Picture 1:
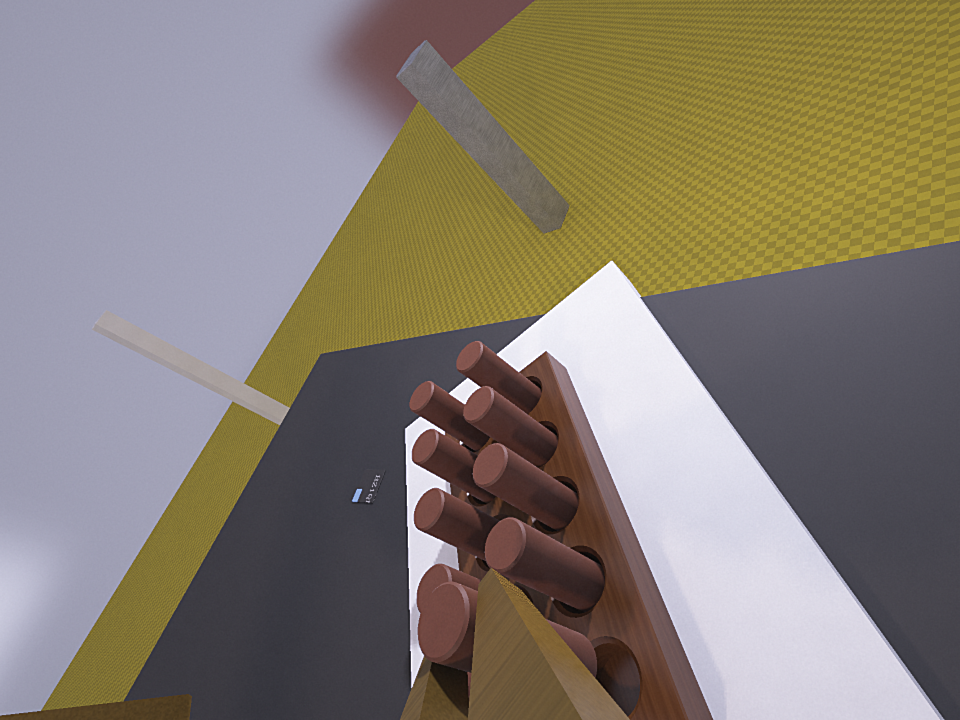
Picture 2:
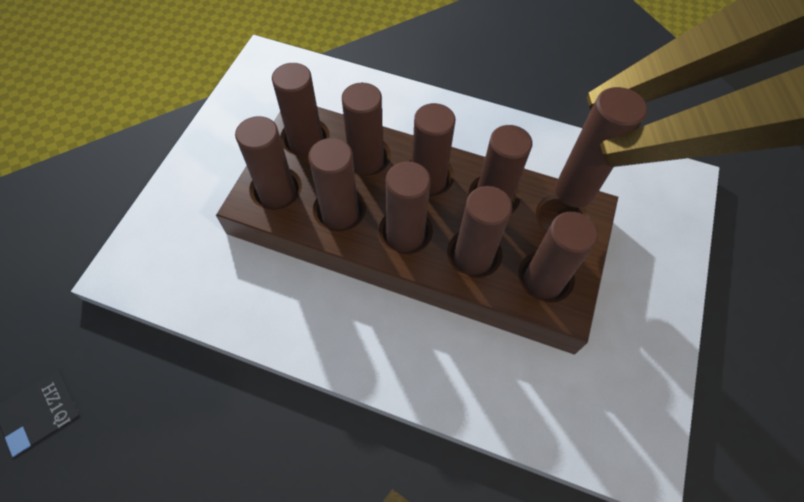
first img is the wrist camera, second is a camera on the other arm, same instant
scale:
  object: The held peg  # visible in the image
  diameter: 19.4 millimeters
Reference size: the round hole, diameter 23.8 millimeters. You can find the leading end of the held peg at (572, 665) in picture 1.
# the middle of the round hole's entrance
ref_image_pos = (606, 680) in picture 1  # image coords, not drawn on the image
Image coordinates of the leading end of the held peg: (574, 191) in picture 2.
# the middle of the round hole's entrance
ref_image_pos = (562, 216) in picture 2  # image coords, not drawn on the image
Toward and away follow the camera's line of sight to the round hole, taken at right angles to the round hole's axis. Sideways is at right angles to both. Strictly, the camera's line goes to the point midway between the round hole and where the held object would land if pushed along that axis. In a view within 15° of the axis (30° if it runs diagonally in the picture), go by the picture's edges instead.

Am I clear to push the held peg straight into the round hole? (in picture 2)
Yes. It's lined up and straight, so guide it straight in.

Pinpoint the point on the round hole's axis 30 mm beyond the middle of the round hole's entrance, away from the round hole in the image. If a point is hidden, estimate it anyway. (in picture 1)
(553, 662)

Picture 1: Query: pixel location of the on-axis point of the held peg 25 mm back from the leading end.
(524, 648)

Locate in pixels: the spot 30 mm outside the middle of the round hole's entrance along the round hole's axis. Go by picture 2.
(580, 182)

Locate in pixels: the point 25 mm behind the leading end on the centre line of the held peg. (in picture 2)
(592, 159)

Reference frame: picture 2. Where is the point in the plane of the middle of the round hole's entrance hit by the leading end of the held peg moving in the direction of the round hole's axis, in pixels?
(562, 213)

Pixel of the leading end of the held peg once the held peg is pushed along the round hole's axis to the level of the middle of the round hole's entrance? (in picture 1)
(608, 677)

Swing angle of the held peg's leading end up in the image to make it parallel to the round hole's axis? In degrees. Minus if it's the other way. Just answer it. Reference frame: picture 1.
0
